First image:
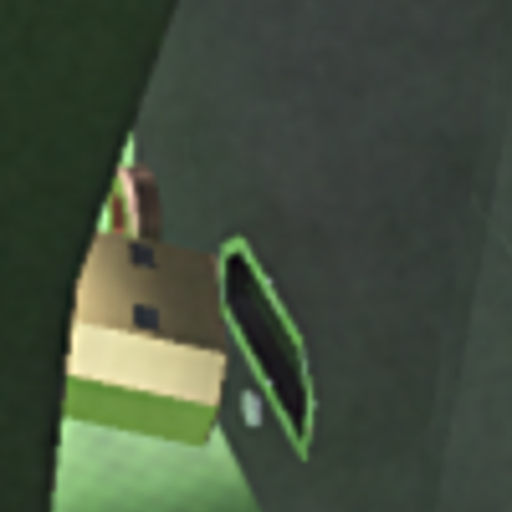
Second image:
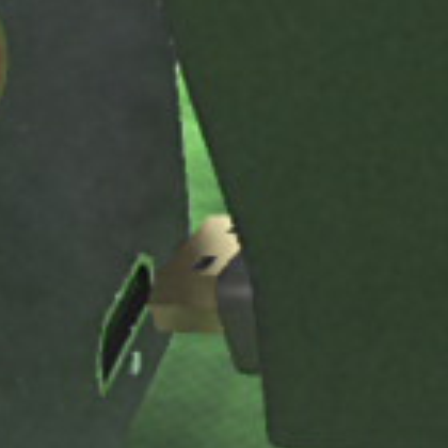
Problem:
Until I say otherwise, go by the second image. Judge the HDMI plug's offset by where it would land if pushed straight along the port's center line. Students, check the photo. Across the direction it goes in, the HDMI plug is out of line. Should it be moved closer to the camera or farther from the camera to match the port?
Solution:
Closer
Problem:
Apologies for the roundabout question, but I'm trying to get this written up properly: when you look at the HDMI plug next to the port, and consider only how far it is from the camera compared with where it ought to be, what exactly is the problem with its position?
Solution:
It's too far from the camera
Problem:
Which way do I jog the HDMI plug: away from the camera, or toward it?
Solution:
toward
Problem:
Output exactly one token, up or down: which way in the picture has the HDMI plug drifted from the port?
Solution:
up
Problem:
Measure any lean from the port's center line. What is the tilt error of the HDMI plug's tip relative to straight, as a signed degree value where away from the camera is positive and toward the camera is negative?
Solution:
+18°
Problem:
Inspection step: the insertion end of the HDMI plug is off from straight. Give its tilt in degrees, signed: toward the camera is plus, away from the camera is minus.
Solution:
-18°
